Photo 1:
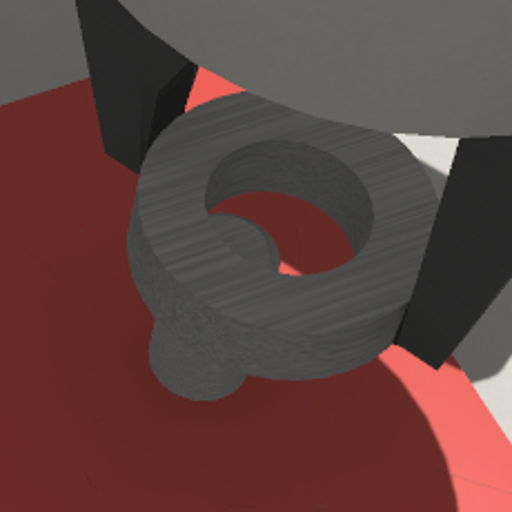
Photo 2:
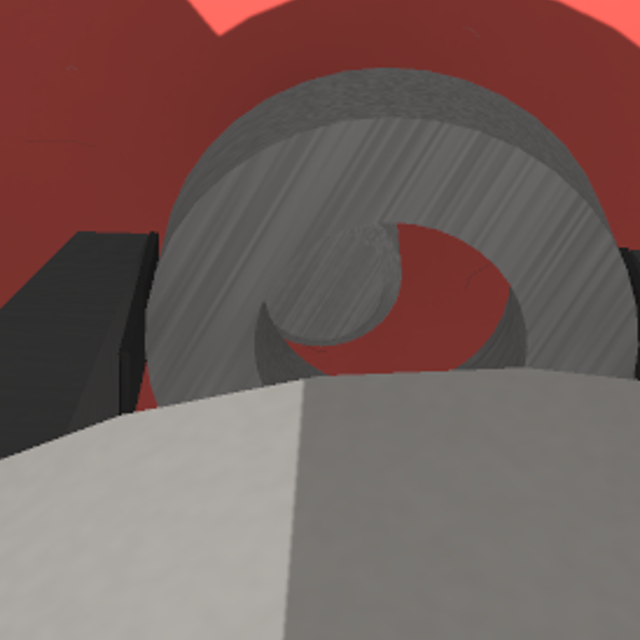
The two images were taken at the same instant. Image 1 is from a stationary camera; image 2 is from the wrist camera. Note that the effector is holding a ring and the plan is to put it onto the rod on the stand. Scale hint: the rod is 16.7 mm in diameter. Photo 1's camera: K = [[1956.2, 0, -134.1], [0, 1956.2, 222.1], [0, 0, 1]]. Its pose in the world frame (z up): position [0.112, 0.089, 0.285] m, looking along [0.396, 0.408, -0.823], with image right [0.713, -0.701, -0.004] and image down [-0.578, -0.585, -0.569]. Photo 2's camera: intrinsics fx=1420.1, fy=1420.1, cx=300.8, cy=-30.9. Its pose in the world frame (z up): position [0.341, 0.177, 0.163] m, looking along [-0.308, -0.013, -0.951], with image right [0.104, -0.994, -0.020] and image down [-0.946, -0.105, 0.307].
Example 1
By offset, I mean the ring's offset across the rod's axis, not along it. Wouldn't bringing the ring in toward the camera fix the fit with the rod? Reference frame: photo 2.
No
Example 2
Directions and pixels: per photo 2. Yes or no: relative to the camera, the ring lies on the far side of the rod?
No
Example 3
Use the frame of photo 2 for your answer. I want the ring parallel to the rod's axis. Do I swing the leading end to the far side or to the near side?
Near side
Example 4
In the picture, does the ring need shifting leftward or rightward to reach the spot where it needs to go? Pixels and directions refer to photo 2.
It needs shifting leftward.
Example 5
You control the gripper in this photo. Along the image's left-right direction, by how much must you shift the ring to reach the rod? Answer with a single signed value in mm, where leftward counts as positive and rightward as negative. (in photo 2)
+7 mm
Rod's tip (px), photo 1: (227, 250)
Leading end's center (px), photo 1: (273, 256)
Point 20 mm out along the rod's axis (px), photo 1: (247, 172)
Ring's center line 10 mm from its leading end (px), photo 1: (285, 216)
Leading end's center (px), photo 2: (385, 278)
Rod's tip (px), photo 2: (319, 285)
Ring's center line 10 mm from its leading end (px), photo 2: (389, 331)
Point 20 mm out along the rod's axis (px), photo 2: (317, 404)
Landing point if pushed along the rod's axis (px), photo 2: (385, 267)
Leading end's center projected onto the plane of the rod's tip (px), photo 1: (271, 263)
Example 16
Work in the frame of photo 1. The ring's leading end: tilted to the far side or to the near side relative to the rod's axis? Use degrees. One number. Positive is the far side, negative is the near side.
-2
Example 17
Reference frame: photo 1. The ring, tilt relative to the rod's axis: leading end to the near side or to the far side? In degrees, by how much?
2 deg to the near side
